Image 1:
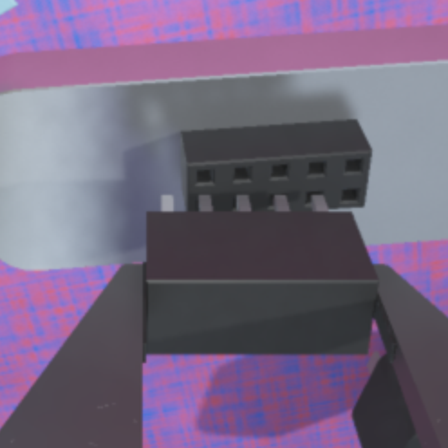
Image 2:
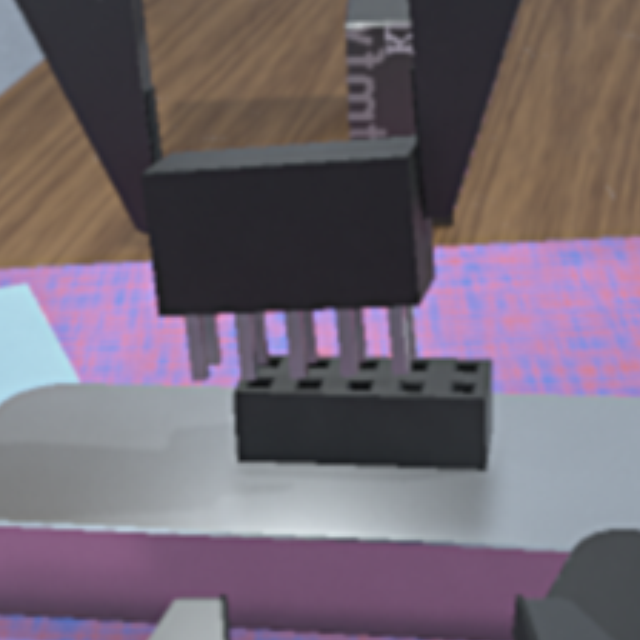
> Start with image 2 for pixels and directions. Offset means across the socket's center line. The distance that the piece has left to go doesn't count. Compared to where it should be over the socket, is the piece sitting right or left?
left
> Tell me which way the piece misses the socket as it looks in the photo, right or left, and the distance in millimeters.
Left, 9 millimeters
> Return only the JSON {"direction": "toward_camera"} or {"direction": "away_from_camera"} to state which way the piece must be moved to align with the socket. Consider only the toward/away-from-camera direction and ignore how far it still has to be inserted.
{"direction": "away_from_camera"}
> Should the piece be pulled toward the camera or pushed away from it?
pushed
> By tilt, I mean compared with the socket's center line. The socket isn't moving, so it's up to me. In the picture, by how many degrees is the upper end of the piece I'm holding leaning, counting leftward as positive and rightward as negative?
3°
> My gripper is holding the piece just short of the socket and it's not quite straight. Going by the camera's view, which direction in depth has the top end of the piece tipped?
Away from the camera
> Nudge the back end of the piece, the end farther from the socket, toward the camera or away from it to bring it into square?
Toward the camera
